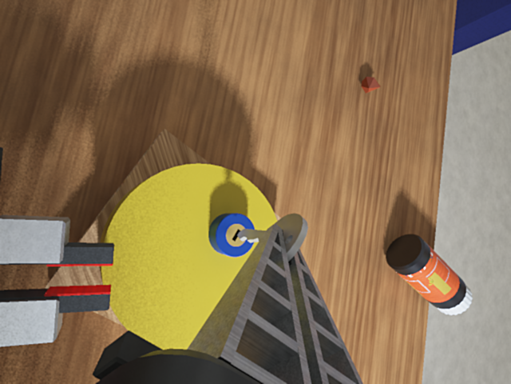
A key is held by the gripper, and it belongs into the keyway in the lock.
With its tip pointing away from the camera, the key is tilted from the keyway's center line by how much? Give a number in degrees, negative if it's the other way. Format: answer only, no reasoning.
0.6
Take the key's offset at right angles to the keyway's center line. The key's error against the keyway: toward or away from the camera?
Toward
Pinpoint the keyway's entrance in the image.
(236, 235)
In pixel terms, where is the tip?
(239, 234)
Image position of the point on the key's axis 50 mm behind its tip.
(289, 241)
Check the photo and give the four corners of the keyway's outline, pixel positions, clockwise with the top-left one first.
(238, 228), (241, 230), (234, 241), (231, 239)
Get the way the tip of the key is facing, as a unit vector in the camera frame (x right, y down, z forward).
[-0.45, 0.06, 0.89]
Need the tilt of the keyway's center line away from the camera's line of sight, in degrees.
24.4°
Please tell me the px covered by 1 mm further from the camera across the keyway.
1.6
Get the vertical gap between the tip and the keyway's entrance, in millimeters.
7 mm
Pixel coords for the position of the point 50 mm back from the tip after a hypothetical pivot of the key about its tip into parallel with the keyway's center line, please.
(290, 242)
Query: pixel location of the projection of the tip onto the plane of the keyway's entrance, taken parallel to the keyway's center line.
(234, 233)
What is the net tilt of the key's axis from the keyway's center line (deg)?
0.7°
